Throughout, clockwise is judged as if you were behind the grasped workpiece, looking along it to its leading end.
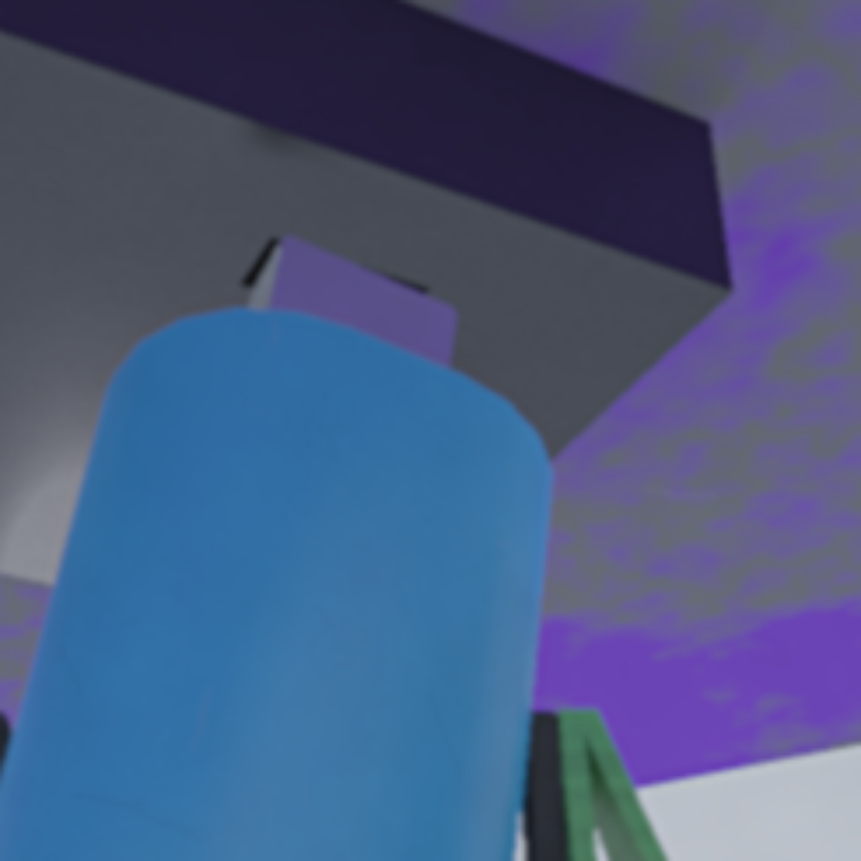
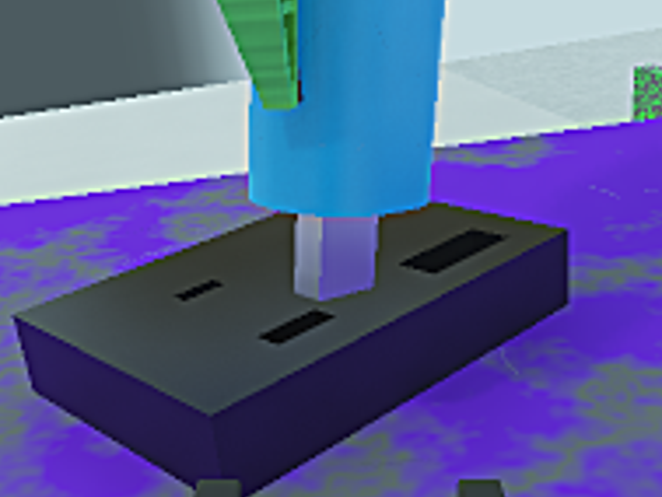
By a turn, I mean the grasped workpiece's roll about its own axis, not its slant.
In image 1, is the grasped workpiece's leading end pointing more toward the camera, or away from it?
Away
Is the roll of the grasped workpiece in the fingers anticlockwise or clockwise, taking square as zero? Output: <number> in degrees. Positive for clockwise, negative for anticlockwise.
22.4
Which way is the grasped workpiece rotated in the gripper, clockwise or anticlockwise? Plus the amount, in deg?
22.4 deg clockwise
